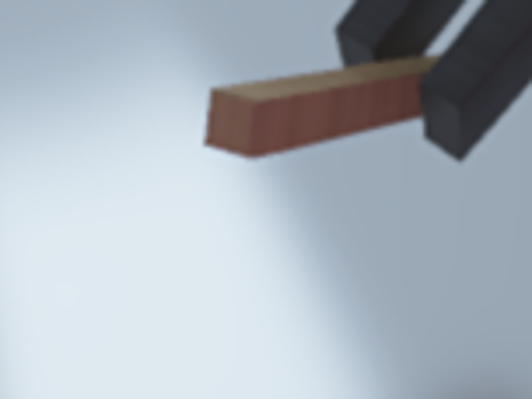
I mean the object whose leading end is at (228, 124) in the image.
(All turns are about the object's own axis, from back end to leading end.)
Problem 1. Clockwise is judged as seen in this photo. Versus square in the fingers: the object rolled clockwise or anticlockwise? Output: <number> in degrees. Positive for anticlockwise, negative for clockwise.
19
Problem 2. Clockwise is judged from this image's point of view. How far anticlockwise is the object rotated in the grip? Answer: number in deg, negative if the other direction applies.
19
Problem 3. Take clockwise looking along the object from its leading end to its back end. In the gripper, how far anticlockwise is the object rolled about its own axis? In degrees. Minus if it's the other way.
19
